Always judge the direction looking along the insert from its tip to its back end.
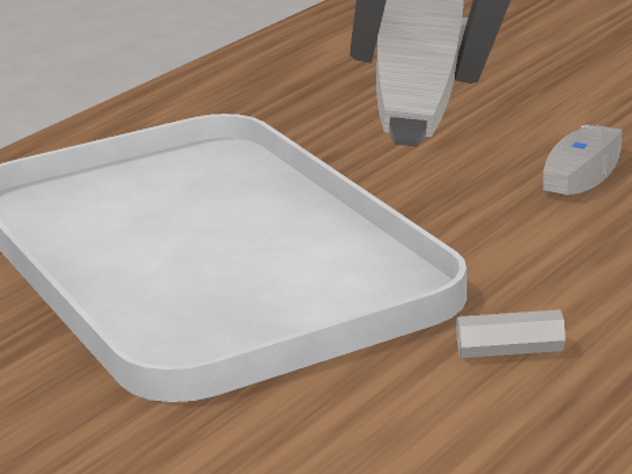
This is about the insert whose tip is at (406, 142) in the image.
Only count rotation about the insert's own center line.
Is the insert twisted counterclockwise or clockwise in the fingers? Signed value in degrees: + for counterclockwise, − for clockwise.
9
